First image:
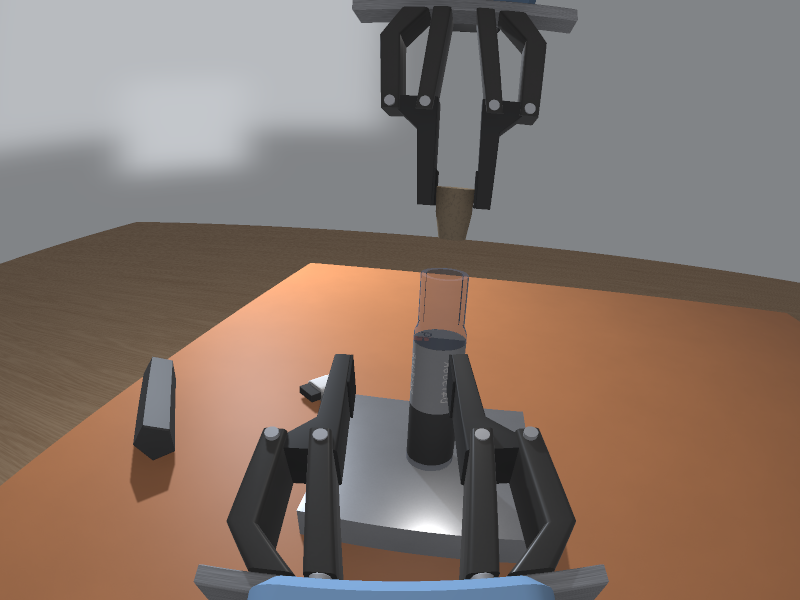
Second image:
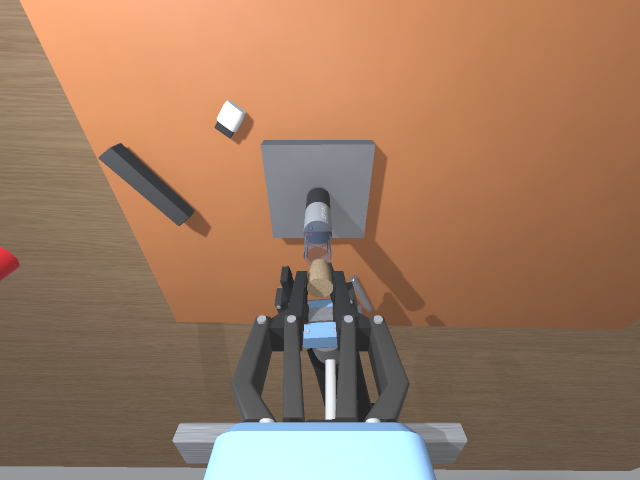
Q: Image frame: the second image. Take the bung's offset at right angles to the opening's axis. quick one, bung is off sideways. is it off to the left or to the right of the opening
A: to the right
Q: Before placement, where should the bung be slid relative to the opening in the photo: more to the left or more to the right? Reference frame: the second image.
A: It should be slid more to the left.
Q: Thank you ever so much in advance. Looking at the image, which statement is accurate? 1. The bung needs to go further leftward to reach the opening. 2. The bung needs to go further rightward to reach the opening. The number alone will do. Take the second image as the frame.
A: 1
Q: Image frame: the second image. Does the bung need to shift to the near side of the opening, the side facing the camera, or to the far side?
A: far
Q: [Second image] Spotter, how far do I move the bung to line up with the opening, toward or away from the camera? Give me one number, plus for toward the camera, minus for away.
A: -4.4 mm
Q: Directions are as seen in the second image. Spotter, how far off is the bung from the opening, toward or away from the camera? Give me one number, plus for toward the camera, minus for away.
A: +4.4 mm
